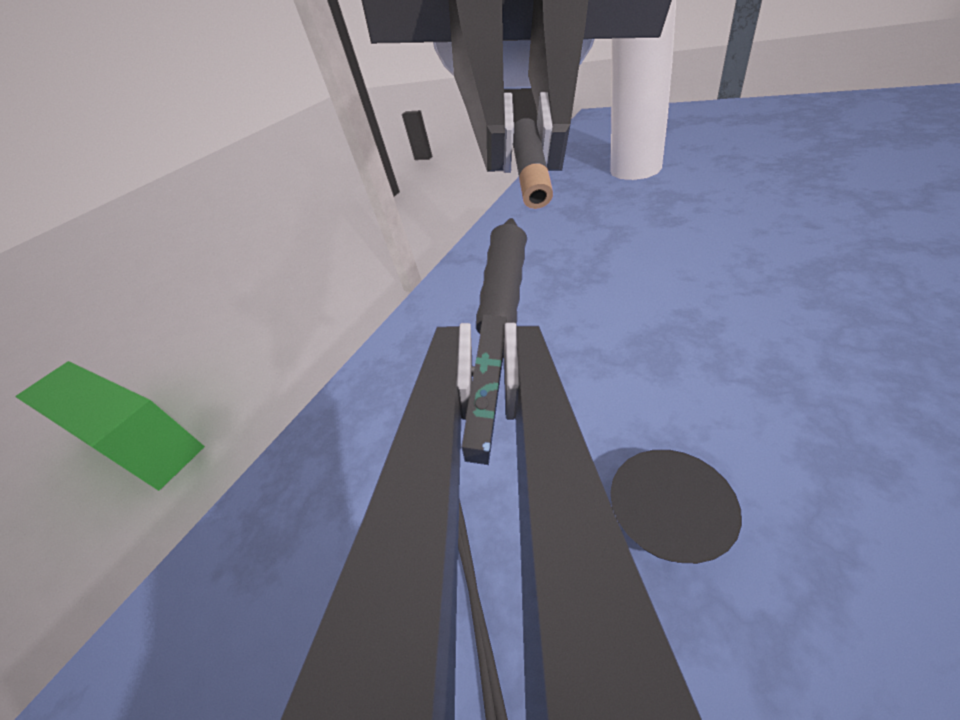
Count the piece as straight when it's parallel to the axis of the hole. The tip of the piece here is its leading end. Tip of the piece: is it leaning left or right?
Right.
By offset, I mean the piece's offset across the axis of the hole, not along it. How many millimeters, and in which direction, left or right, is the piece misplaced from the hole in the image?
7.0 mm, left
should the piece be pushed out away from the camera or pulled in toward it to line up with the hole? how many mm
pulled in toward the camera, 4.7 mm
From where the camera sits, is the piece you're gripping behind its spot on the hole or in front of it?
Behind
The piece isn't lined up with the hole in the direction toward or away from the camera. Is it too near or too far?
Too far
